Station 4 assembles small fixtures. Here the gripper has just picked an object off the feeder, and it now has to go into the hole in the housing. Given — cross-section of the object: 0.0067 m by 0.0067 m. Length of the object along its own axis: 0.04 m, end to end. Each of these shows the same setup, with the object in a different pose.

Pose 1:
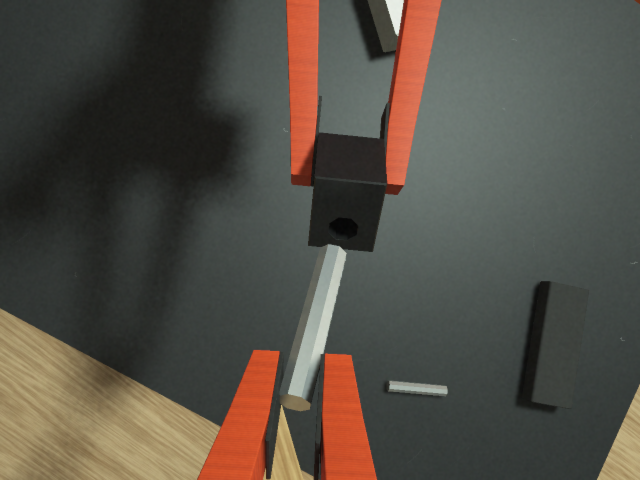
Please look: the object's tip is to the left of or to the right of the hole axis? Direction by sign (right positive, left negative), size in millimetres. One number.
-2.5
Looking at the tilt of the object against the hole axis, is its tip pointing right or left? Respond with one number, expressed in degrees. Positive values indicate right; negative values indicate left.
9.3
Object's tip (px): [332, 253]
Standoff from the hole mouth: 12.0 mm

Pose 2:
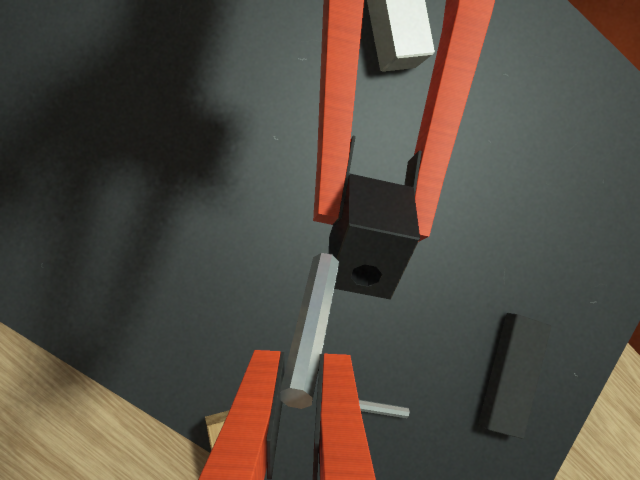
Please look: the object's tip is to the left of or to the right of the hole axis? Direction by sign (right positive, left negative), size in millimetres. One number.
-10.7
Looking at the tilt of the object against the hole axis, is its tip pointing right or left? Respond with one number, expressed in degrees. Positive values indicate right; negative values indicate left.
6.1
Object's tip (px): [325, 263]
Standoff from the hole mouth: 1.6 mm

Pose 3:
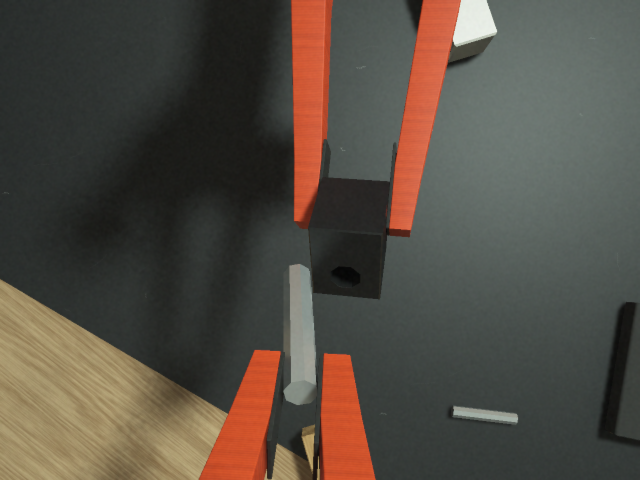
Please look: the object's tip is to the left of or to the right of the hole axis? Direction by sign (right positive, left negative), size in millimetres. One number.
-12.5
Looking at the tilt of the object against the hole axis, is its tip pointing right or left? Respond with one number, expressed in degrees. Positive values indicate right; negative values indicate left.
-10.9
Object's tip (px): [297, 275]
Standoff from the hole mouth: 1.2 mm

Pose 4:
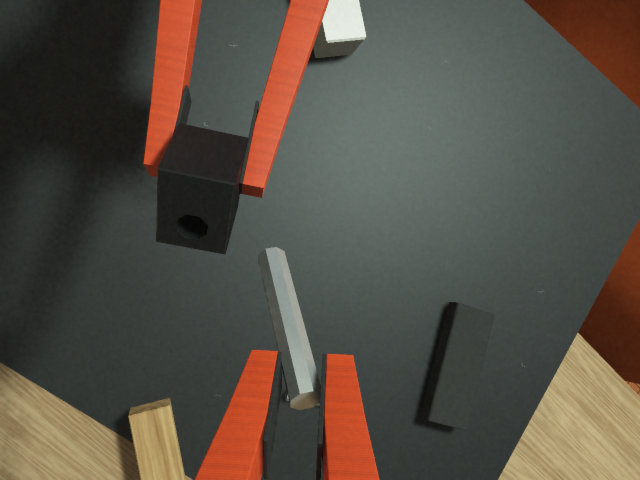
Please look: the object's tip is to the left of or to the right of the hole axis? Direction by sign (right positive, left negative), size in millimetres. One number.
21.1
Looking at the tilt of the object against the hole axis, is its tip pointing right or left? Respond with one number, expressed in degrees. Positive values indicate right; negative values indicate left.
-16.9
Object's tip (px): [271, 256]
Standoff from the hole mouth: 5.0 mm

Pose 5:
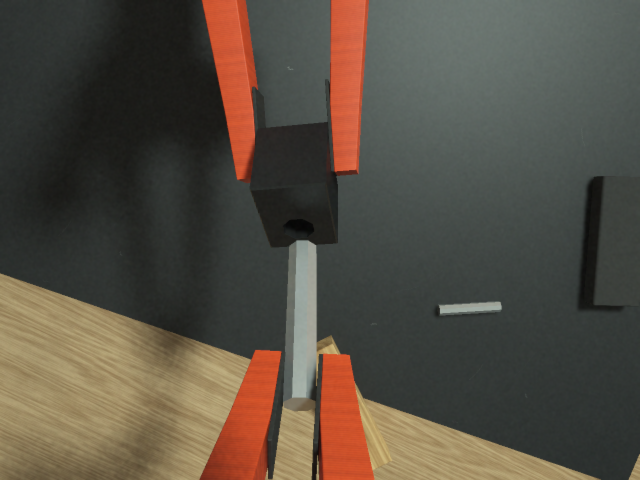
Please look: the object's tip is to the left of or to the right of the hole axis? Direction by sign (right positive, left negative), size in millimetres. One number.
1.4
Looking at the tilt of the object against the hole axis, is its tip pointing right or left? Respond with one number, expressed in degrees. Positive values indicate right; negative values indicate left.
-1.3
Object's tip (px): [303, 249]
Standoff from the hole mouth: 6.6 mm

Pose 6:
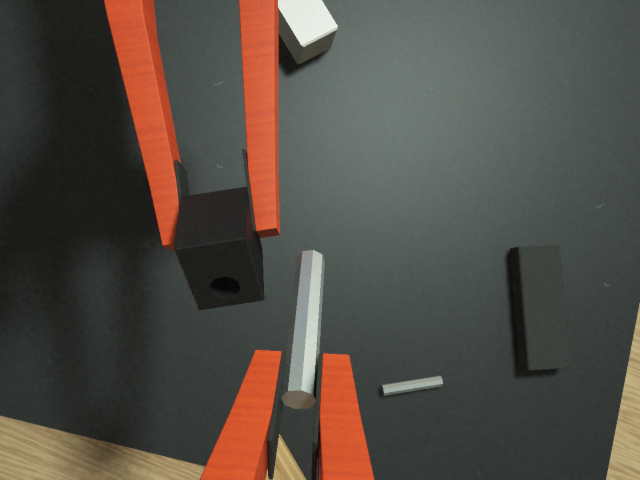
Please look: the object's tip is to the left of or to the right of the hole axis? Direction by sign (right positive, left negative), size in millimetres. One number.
22.6
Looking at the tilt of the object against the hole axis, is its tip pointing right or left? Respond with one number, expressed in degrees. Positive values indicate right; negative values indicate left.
8.7
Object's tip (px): [310, 259]
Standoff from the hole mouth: 1.3 mm
